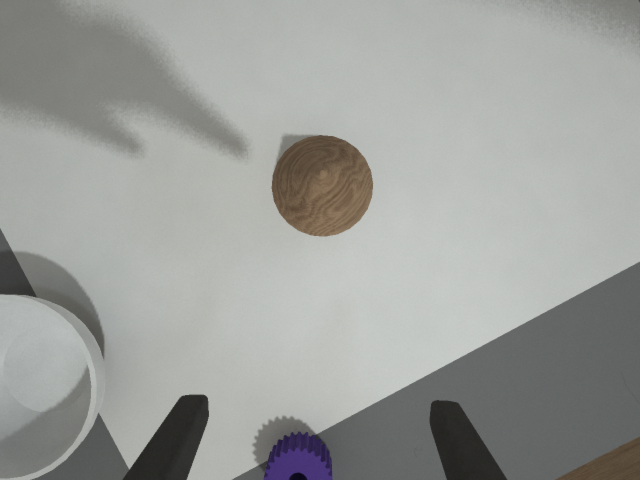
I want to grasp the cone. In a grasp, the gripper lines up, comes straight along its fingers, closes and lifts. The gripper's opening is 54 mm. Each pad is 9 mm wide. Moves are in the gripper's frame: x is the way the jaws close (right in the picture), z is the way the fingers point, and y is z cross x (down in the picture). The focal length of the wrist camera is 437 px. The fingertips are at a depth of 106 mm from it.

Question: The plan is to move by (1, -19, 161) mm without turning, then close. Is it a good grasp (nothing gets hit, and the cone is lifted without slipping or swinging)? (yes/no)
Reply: no

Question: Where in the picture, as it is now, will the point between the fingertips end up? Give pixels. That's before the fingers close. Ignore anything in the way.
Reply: (324, 209)

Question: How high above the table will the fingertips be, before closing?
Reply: 25 mm

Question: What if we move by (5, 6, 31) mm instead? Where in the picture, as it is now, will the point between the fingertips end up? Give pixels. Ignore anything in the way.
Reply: (335, 364)

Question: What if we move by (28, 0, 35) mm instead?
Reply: (409, 343)
